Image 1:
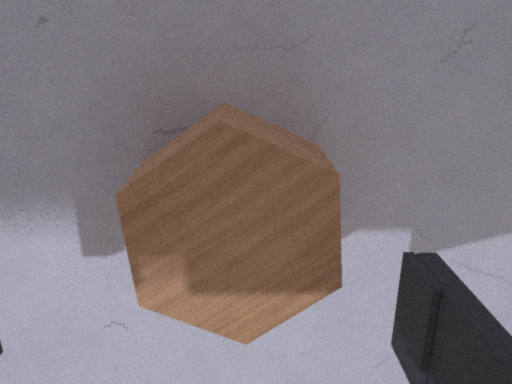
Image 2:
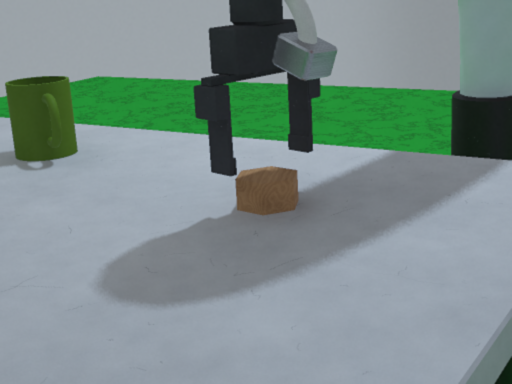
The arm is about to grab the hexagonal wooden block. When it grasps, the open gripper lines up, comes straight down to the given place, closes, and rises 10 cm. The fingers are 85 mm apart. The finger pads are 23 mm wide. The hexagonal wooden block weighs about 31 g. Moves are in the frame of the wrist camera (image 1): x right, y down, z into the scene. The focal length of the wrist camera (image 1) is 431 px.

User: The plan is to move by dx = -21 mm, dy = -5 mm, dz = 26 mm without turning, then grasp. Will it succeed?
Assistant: No.
